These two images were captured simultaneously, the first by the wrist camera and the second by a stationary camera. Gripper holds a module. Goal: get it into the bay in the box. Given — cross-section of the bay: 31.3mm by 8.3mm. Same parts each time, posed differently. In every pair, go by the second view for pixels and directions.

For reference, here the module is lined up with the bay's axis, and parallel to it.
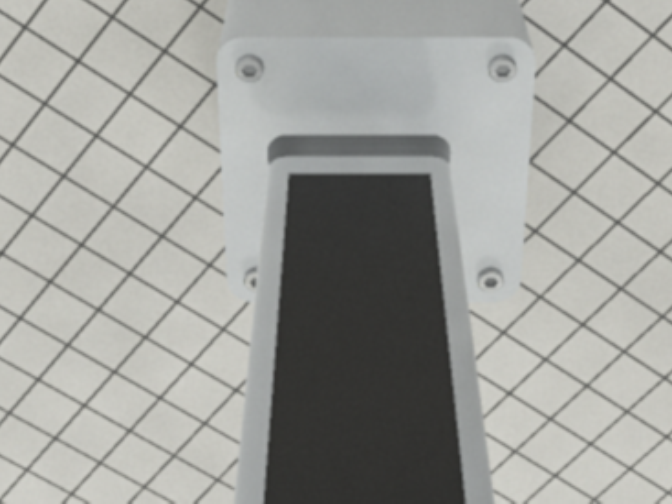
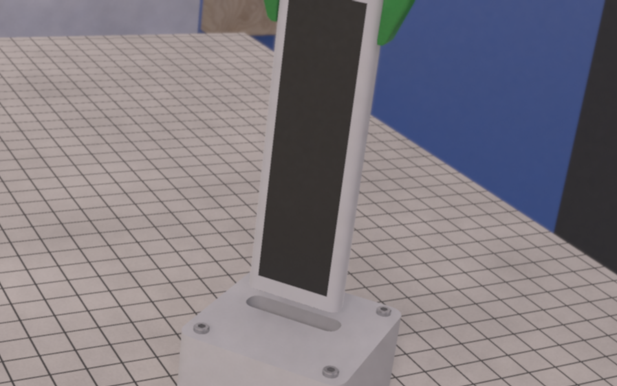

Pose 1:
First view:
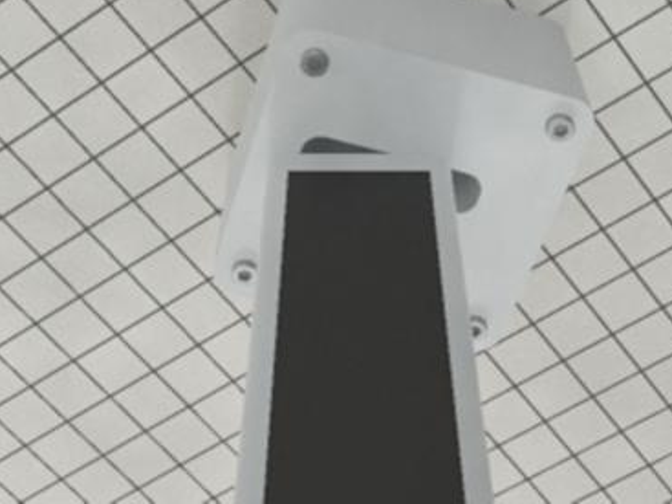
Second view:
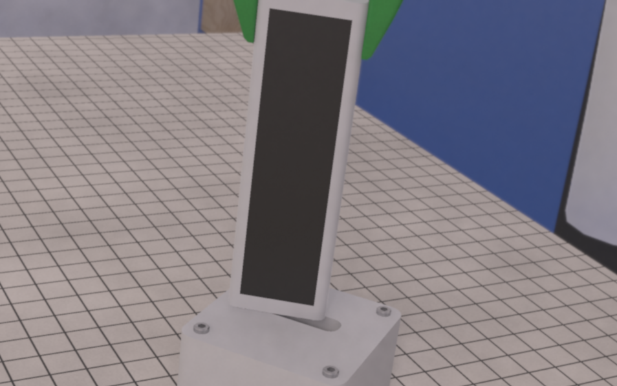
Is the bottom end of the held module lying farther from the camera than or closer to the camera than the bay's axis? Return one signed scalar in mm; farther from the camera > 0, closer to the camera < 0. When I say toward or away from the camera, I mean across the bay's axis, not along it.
1
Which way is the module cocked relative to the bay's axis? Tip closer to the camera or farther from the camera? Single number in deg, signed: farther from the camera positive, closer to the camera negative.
0
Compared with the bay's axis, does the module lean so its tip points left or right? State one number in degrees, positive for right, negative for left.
0
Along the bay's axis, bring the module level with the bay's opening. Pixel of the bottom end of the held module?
[276, 309]
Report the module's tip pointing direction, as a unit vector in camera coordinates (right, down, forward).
[-0.12, 0.91, 0.39]

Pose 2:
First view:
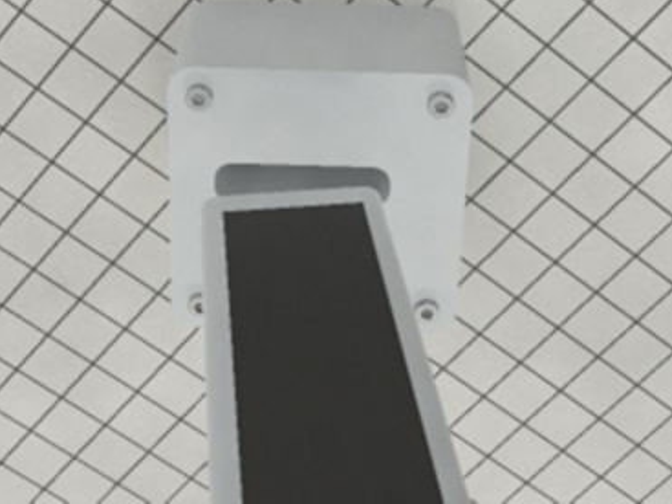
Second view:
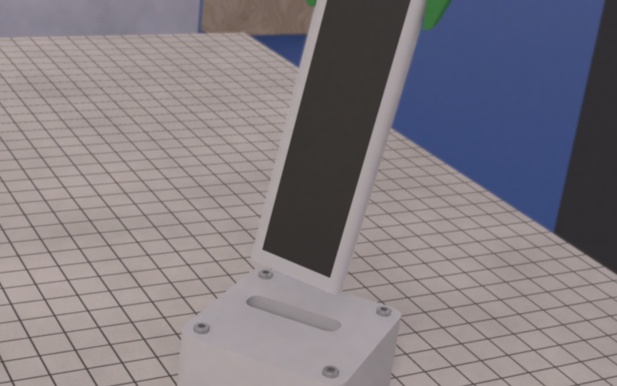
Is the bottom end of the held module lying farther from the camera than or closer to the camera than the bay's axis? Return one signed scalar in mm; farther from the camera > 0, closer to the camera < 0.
3
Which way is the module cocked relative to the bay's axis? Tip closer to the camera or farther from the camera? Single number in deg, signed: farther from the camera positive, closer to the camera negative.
1
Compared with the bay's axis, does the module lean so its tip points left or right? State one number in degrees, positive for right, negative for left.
-7
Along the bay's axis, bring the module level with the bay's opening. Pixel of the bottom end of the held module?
[292, 308]
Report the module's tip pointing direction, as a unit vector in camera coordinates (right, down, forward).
[-0.24, 0.89, 0.39]

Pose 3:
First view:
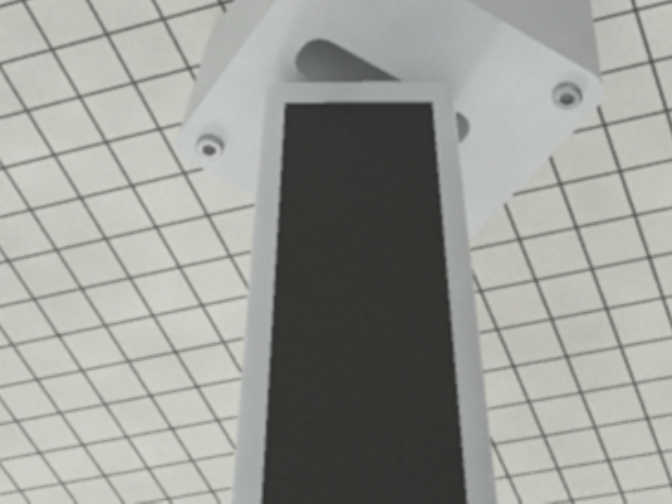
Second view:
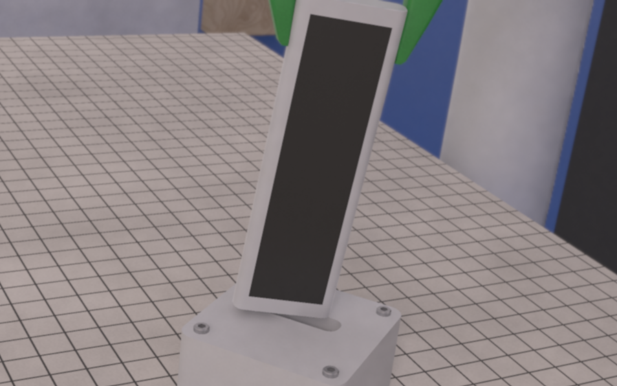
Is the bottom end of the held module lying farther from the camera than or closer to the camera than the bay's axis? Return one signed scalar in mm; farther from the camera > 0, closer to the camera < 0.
-1
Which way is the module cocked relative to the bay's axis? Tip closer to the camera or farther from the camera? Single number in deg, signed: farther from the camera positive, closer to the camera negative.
2
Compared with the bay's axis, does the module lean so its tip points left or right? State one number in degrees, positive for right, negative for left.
-5
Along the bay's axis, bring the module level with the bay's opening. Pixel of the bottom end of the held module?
[280, 312]
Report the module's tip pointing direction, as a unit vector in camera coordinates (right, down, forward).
[-0.21, 0.89, 0.42]

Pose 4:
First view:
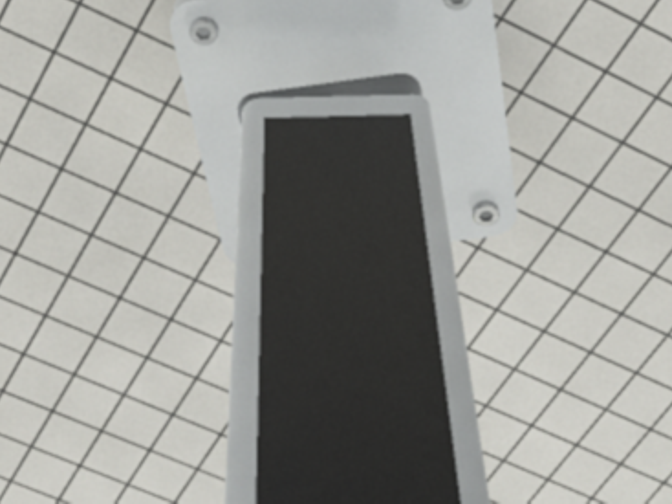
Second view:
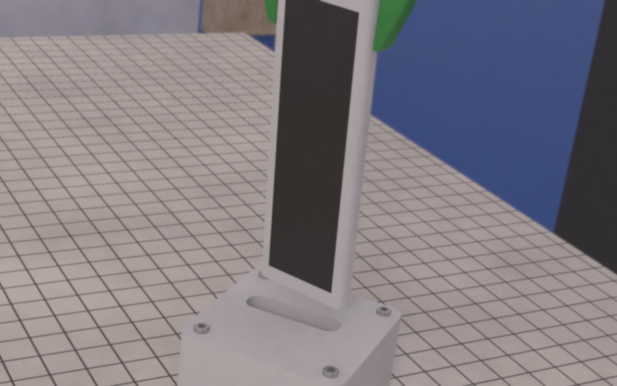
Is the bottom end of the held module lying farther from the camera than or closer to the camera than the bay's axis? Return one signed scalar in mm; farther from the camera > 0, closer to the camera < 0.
2
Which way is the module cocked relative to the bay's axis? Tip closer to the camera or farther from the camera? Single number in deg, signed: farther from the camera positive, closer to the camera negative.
8
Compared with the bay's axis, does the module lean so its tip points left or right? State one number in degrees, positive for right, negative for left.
2
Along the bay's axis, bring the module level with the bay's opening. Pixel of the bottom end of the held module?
[302, 310]
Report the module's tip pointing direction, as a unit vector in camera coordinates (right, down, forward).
[-0.07, 0.86, 0.51]

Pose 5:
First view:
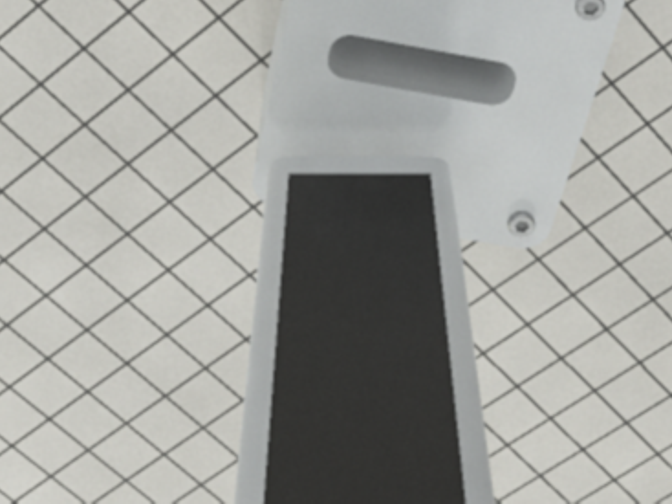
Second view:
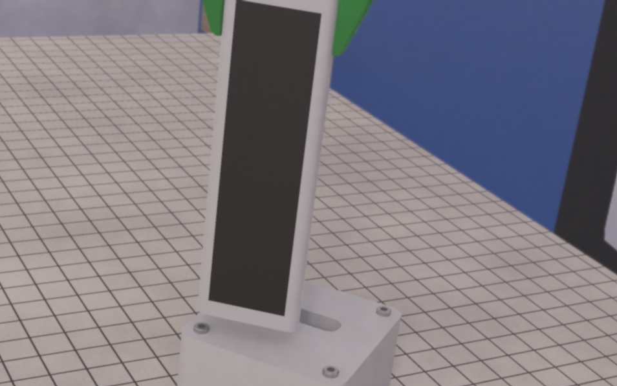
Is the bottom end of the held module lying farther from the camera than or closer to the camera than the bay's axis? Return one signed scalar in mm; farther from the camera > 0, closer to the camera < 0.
-15
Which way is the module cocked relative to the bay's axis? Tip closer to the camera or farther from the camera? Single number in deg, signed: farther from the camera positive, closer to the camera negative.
0
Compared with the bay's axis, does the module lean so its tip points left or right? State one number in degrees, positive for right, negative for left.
0
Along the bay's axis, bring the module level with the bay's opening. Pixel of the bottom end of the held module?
[246, 332]
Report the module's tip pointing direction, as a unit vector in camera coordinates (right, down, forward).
[-0.12, 0.92, 0.38]
